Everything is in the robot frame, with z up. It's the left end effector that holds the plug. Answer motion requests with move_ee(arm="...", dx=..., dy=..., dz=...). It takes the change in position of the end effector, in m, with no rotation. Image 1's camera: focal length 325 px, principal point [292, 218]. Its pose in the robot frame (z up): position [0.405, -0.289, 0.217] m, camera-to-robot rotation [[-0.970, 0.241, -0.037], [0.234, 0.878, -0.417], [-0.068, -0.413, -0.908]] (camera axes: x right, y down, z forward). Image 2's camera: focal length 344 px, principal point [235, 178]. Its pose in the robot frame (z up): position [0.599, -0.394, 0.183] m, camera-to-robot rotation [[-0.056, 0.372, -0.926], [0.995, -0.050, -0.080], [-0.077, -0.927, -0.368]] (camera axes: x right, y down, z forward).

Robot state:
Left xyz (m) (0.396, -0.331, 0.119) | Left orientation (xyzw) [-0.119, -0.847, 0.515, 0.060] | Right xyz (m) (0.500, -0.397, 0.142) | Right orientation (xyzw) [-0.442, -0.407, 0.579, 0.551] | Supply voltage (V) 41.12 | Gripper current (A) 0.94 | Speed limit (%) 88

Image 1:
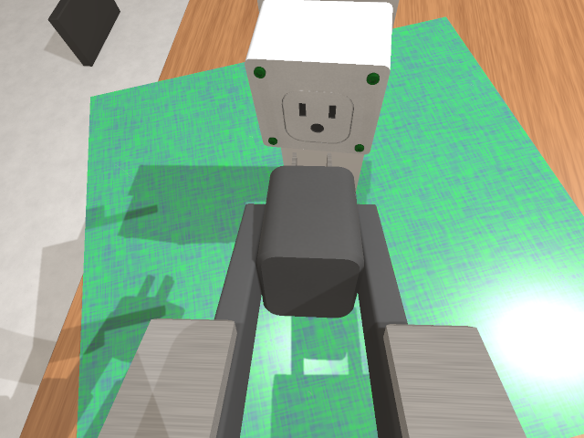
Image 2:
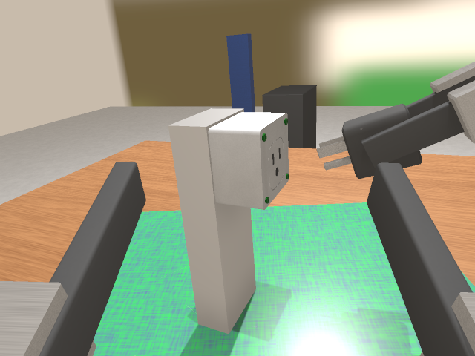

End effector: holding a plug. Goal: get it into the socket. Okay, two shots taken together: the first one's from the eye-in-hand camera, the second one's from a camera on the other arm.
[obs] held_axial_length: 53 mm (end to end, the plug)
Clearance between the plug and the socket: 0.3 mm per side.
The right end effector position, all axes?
(0.500, -0.397, 0.142)

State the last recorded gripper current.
0.94 A
